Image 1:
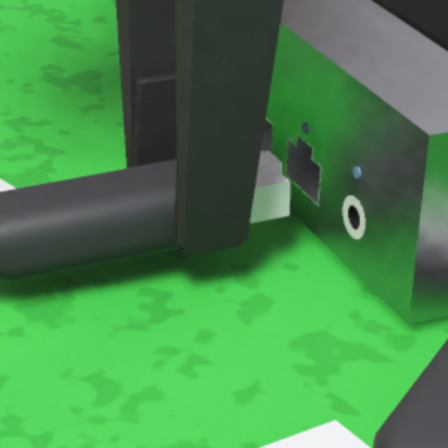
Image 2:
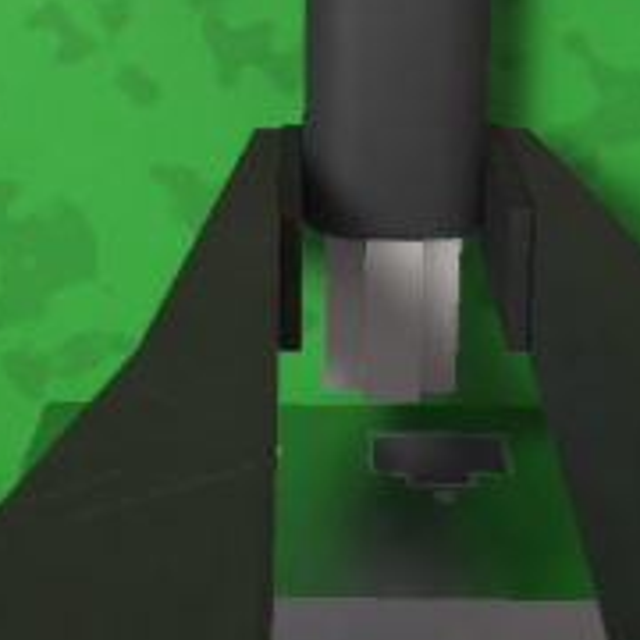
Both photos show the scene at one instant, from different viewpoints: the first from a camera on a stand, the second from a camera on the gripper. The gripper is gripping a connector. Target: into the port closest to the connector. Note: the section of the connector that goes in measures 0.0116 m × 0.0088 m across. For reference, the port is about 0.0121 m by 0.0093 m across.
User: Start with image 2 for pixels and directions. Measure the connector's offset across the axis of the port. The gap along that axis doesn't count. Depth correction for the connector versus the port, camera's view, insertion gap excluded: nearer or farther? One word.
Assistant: farther
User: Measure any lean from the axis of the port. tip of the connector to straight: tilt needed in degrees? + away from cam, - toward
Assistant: +2°
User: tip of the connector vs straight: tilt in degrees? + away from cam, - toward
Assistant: -2°
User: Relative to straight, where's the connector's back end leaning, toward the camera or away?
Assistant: It's leaning away from the camera.
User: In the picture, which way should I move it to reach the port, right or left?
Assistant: right
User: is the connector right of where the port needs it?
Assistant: no
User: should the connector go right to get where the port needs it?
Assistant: yes
